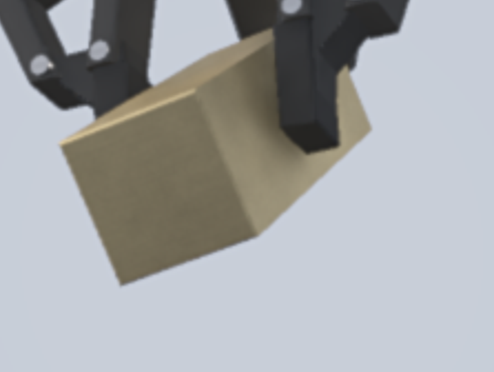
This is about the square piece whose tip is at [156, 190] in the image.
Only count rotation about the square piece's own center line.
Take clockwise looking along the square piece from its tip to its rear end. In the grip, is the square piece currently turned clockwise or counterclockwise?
Counterclockwise
